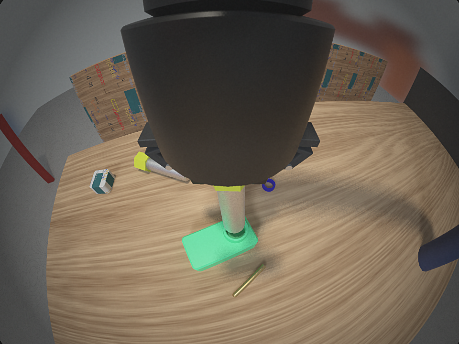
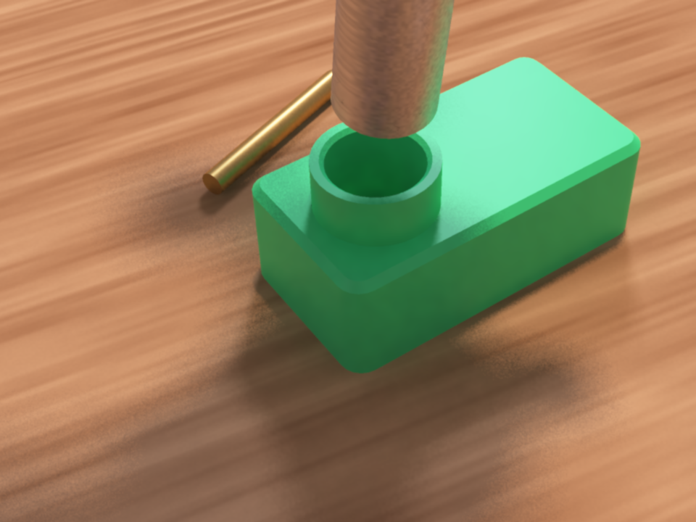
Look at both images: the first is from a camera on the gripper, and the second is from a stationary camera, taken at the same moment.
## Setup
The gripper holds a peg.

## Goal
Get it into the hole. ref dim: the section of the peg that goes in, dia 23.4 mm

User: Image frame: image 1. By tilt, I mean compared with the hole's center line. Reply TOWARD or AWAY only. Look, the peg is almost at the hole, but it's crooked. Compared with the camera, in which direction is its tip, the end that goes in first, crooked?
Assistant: TOWARD

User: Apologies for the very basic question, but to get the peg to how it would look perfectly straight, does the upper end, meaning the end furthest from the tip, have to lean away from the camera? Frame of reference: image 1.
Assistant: No

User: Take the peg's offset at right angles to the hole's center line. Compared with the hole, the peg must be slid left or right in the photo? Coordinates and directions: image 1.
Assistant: Right

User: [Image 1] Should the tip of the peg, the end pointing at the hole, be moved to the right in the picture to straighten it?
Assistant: No

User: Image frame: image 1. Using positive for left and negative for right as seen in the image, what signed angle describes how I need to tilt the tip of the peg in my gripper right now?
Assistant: 4°

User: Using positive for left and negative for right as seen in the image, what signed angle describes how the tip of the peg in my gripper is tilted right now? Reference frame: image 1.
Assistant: -4°
